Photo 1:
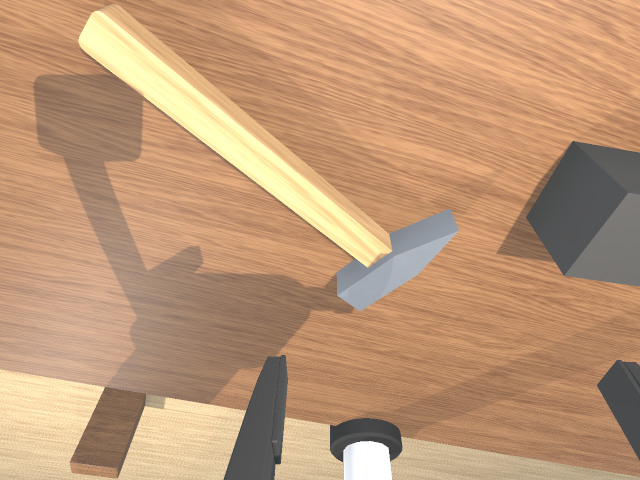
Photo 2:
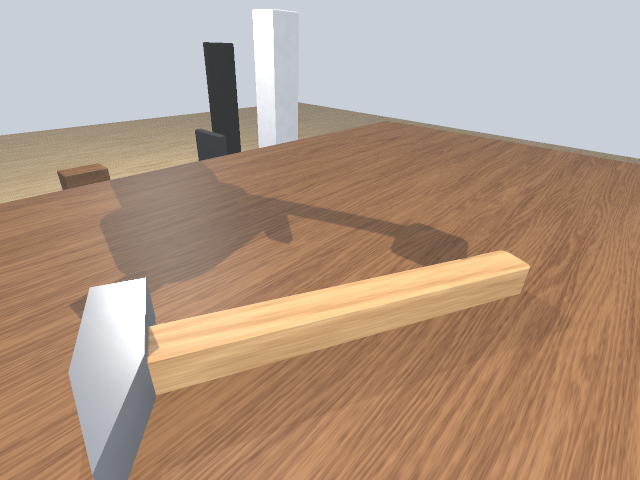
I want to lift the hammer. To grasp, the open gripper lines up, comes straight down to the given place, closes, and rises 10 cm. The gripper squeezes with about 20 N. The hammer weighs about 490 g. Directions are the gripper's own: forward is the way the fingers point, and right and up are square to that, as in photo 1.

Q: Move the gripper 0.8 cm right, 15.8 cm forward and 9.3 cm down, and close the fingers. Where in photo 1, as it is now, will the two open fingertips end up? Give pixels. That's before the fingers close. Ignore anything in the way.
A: (319, 257) and (450, 258)

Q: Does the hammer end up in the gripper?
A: Yes

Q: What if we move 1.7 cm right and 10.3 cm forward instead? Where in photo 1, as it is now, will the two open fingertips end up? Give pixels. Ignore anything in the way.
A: (336, 193) and (532, 195)

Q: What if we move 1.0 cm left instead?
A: (256, 367) and (574, 371)
